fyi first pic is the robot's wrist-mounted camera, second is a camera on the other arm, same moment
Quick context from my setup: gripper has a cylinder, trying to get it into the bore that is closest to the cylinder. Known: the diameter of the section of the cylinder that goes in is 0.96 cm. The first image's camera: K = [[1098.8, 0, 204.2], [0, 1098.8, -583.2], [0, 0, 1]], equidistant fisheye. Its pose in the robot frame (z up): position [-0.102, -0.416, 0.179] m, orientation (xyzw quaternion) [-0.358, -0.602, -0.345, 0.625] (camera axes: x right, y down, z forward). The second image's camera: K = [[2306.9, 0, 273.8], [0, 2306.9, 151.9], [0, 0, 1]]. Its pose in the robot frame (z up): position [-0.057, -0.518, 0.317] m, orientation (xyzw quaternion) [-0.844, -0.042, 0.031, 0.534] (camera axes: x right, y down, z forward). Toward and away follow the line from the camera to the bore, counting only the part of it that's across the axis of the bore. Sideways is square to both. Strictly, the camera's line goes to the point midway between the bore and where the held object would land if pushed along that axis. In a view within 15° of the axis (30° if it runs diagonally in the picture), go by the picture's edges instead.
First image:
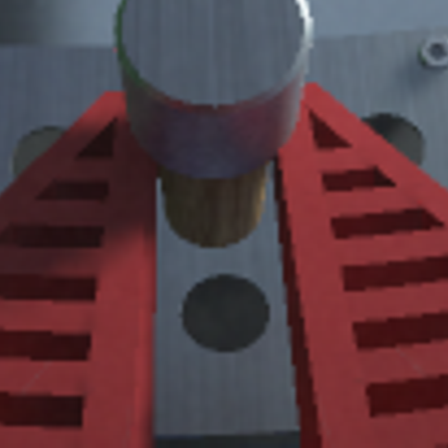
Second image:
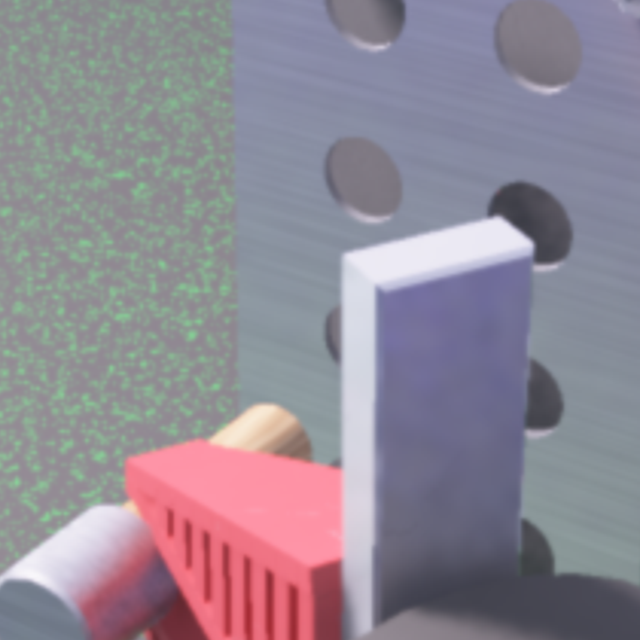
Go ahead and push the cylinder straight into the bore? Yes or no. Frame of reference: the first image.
Yes. It's lined up and straight, so guide it straight in.
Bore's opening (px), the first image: [225, 313]
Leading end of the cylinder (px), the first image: [213, 204]
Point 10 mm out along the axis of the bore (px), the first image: [225, 299]
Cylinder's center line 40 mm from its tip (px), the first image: [212, 33]
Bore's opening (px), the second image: [529, 226]
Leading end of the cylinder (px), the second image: [276, 443]
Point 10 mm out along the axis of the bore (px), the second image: [491, 256]
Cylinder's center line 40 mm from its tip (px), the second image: [47, 625]
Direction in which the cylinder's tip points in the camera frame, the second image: [0.56, -0.35, 0.75]
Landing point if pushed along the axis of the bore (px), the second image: [534, 235]
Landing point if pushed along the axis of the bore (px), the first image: [218, 318]
